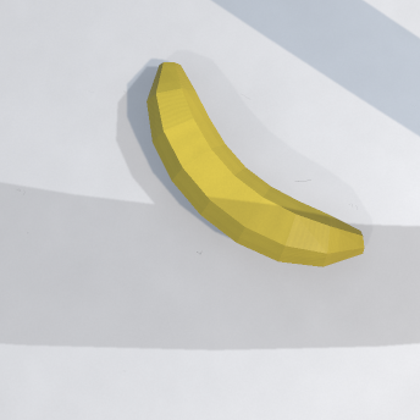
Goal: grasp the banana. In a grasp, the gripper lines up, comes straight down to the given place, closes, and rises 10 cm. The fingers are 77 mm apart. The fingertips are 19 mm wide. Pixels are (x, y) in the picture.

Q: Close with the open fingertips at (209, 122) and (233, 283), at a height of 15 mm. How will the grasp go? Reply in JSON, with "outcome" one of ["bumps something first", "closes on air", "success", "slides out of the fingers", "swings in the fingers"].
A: {"outcome": "bumps something first"}
